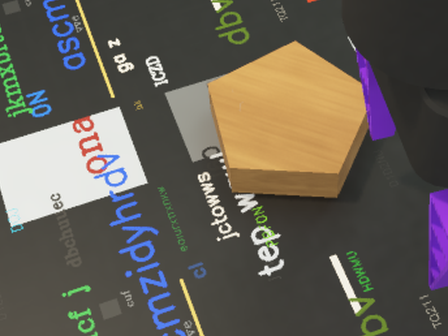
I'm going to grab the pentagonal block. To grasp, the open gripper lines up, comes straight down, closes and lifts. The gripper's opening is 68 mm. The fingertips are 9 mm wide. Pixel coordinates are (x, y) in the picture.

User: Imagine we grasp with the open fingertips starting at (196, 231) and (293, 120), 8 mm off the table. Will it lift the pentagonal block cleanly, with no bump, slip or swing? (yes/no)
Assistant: no
